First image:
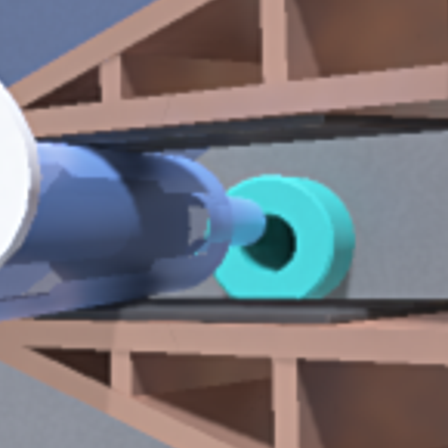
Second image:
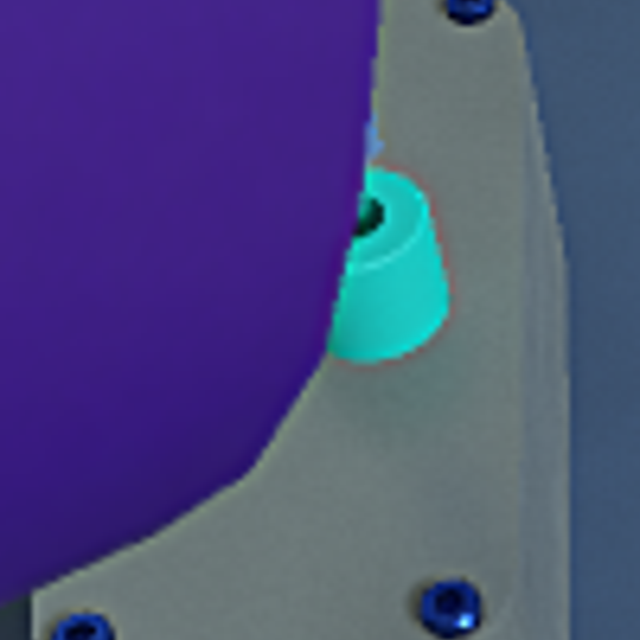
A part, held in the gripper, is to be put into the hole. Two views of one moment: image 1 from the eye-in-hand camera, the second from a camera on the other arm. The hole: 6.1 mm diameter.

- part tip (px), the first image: (242, 221)
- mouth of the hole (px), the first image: (267, 243)
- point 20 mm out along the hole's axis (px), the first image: (215, 247)
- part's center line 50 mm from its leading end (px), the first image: (57, 227)
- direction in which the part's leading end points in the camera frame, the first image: [0.23, -0.04, 0.97]
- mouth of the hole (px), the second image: (351, 217)
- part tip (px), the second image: (354, 149)
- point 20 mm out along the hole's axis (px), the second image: (301, 38)
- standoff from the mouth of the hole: 8.5 mm
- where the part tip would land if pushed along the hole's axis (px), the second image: (374, 222)
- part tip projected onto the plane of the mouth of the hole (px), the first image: (263, 221)
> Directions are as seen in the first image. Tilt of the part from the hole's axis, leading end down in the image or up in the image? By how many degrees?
0°
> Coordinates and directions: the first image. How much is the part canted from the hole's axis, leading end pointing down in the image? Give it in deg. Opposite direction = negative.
0
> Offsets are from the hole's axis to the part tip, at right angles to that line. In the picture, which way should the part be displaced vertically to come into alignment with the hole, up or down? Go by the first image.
Down
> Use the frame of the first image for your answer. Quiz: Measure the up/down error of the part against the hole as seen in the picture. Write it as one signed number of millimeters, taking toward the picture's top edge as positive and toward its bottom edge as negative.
+2.2 mm
